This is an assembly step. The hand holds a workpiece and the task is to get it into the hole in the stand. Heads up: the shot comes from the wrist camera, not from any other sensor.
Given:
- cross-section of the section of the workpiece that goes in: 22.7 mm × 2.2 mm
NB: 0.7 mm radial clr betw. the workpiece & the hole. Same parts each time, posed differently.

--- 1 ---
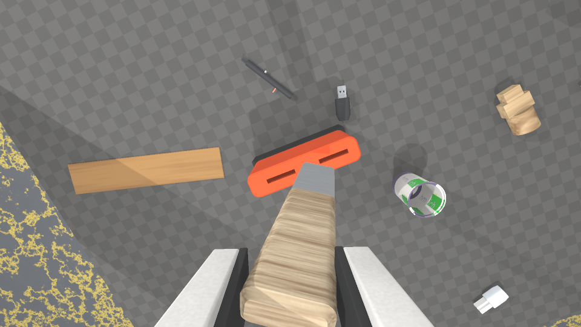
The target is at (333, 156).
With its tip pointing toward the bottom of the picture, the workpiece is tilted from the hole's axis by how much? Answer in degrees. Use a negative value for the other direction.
-1

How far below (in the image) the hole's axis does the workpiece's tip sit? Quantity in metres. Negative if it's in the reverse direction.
0.0046

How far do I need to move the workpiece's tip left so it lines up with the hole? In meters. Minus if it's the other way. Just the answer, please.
-0.0126

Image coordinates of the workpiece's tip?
(319, 165)

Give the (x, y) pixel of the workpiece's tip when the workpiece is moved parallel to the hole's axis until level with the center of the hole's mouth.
(317, 162)

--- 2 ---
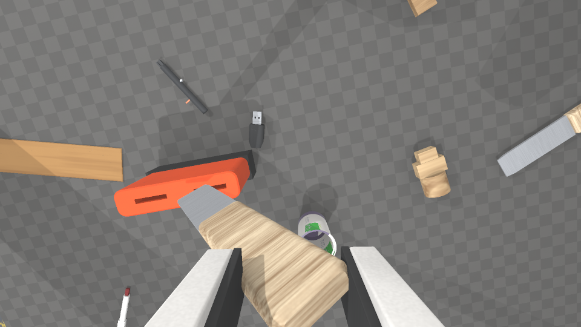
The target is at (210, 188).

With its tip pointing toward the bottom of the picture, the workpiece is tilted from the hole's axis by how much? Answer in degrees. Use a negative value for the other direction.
6

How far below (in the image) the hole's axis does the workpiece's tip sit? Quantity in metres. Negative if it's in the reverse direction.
0.0001

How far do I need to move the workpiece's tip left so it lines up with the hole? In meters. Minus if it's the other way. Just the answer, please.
-0.0103

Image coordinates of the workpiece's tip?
(191, 192)

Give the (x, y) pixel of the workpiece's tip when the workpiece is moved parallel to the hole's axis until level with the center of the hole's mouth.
(195, 188)

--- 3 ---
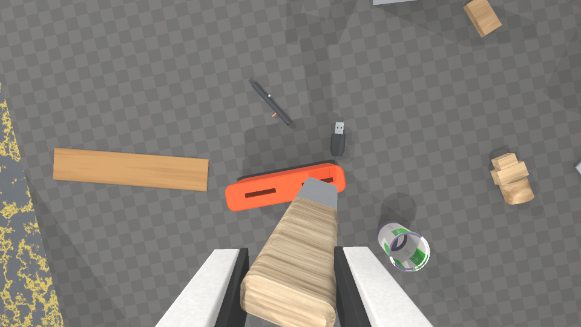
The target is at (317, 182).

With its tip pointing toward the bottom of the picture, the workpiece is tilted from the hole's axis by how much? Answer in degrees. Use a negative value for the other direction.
-5

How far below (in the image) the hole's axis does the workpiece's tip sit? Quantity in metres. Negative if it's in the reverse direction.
-0.0008

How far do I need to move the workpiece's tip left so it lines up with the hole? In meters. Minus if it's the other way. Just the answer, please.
0.0036

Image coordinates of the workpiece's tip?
(322, 181)

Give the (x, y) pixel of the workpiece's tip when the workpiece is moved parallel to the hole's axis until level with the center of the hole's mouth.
(322, 181)

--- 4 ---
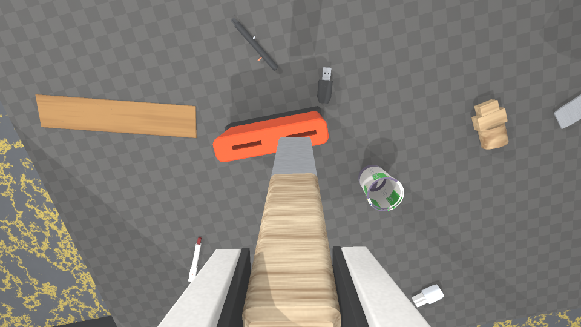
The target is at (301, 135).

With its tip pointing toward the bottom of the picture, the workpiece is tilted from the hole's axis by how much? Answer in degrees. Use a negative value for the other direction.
-5

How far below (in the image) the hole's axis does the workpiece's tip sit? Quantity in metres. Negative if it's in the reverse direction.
-0.0015

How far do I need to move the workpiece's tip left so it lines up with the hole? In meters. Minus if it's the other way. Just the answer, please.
-0.0054

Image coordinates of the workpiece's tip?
(294, 137)

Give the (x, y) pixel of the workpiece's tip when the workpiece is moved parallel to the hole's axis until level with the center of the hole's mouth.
(294, 133)

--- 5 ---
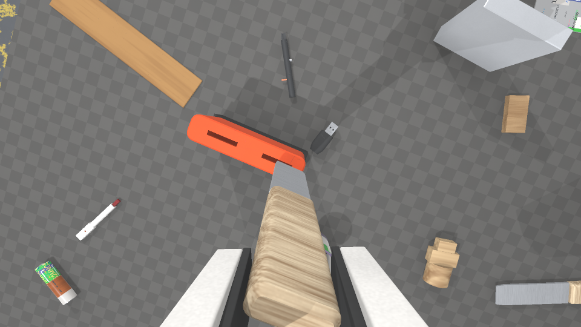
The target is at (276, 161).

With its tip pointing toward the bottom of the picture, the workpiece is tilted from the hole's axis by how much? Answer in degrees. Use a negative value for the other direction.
-5

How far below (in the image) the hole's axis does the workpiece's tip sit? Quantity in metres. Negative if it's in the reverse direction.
0.0038

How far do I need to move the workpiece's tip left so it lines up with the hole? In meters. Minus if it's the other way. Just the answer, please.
0.0101

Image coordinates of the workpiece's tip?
(290, 166)

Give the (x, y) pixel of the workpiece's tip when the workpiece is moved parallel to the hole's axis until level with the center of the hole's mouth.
(290, 166)

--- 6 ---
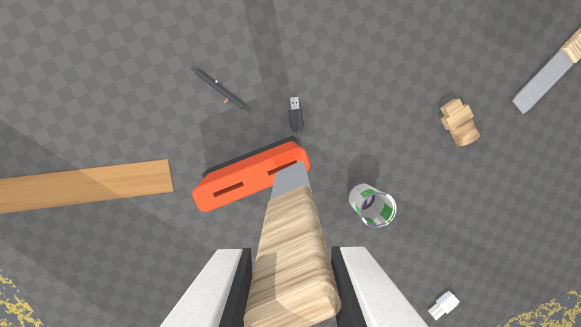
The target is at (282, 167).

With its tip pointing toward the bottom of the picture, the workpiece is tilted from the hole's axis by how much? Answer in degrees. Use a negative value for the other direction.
-2

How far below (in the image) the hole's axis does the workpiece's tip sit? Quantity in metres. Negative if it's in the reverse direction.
-0.0017

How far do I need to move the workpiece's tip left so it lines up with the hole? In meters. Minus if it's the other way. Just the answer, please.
0.0051

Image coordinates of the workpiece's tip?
(289, 166)

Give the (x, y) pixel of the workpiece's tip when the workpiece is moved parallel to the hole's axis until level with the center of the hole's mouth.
(289, 165)

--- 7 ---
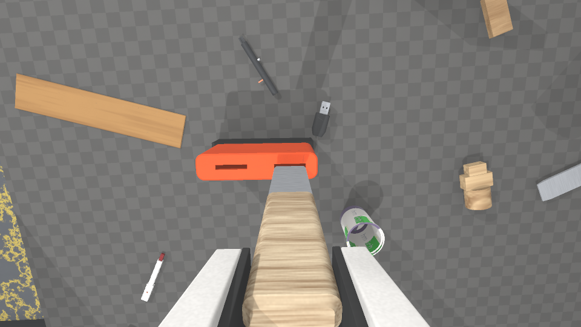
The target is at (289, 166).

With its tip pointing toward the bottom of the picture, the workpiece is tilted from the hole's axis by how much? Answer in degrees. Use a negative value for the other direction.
0

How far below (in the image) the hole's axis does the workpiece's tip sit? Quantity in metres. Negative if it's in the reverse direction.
0.0000

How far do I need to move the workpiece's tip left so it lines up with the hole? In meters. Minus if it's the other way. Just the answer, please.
0.0000

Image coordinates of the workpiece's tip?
(289, 166)

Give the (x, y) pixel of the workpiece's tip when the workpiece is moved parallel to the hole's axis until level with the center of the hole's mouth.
(289, 166)

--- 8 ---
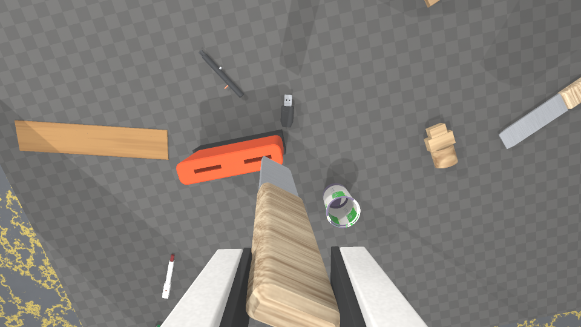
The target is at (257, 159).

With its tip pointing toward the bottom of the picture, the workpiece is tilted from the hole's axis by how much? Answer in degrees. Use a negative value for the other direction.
1

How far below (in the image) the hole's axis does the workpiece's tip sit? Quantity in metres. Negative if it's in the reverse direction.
-0.0051

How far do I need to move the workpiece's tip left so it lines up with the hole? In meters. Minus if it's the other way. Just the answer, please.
0.0169

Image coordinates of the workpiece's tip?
(275, 162)

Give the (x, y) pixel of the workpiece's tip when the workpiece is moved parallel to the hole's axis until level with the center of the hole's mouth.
(277, 153)
